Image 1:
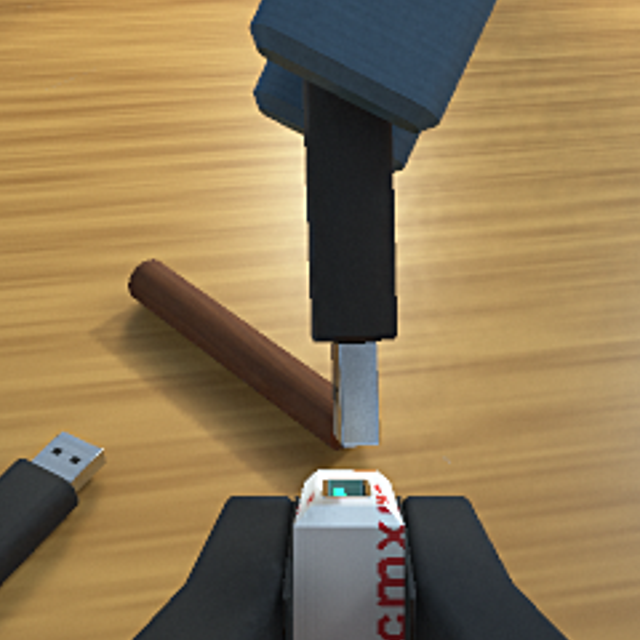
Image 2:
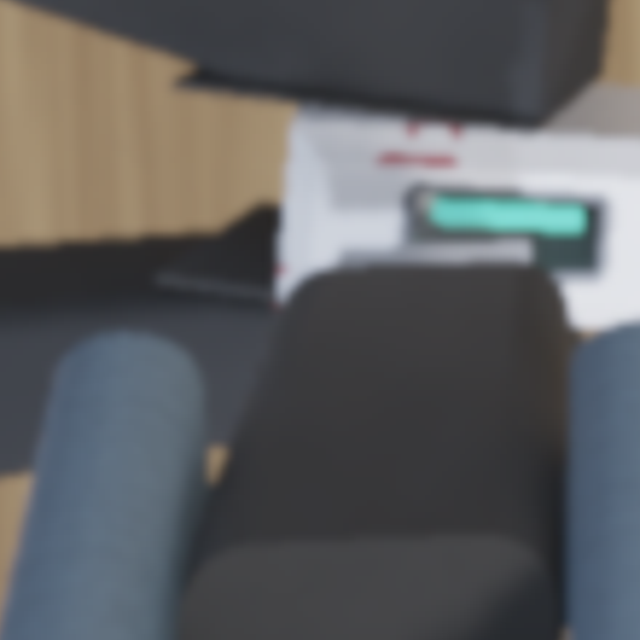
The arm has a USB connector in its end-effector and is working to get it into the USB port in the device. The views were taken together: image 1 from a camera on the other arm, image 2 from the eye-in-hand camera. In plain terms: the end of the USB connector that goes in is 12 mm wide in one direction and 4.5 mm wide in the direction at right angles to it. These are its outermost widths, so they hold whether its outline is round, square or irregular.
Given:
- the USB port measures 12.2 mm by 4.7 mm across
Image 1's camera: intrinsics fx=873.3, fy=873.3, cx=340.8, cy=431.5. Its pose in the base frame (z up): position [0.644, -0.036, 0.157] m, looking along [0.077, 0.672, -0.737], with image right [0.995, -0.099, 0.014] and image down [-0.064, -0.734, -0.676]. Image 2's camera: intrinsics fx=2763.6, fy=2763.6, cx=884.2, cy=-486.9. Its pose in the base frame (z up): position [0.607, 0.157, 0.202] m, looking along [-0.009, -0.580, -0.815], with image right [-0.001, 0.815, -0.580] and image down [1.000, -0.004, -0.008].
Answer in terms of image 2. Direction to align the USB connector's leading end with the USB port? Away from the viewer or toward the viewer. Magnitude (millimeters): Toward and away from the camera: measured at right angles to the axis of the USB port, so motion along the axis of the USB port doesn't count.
1.3 mm toward
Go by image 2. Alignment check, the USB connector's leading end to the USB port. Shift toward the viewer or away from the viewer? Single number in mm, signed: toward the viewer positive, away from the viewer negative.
1.3
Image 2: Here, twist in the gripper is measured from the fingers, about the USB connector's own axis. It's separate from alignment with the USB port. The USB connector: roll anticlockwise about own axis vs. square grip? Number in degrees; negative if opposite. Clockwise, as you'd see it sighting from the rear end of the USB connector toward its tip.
0.0
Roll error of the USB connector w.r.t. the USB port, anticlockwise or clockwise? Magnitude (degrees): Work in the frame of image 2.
4.9° anticlockwise
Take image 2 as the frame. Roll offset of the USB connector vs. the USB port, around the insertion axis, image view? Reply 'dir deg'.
ccw 4.9
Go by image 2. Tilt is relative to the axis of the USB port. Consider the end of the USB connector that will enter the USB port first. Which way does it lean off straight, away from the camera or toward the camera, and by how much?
Away from the camera, 1.8°
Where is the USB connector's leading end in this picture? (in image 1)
[355, 440]
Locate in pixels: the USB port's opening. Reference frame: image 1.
[346, 487]
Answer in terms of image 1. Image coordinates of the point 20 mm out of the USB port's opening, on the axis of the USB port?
[346, 329]
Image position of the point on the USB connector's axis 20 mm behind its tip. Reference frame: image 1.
[350, 274]
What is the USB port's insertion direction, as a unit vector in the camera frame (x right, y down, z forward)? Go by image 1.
[0.00, 0.99, 0.10]
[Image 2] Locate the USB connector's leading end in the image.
[436, 279]
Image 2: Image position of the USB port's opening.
[506, 233]
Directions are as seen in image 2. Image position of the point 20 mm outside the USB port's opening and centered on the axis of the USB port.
[495, 340]
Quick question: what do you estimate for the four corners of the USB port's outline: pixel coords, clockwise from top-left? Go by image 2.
[413, 192], [603, 203], [597, 274], [407, 264]
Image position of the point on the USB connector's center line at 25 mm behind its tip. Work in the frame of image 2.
[411, 416]
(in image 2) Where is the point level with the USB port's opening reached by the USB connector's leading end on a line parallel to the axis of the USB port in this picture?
[442, 246]
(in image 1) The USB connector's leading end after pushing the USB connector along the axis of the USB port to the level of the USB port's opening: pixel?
[355, 493]
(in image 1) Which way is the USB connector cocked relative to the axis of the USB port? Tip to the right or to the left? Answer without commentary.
right
